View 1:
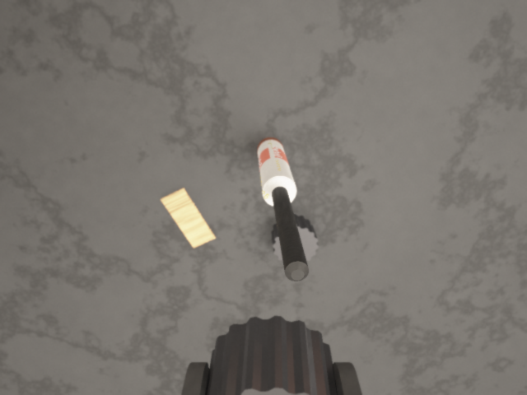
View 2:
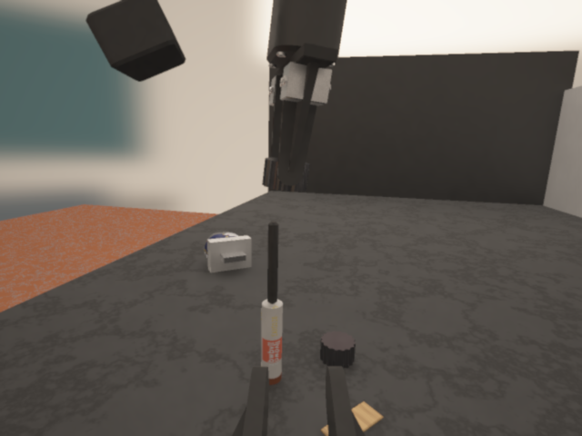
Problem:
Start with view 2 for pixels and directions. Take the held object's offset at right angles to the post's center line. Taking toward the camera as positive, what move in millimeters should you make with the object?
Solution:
-8.4 mm
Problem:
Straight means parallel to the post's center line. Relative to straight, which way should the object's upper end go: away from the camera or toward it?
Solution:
Its upper end should go away from the camera.
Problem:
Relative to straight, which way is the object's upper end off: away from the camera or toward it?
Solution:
Its upper end is off toward the camera.
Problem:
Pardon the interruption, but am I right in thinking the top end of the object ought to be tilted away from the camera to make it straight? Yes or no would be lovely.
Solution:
Yes
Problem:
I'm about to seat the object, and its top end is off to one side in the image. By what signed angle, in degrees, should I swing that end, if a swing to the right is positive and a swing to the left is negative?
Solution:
-6.1°
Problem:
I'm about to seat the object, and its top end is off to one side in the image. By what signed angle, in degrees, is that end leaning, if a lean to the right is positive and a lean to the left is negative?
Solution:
6.1°
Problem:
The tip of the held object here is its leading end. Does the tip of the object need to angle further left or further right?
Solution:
Further right
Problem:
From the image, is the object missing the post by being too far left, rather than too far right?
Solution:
No
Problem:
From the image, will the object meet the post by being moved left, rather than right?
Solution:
Yes
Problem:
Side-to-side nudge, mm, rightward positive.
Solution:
-6.6 mm
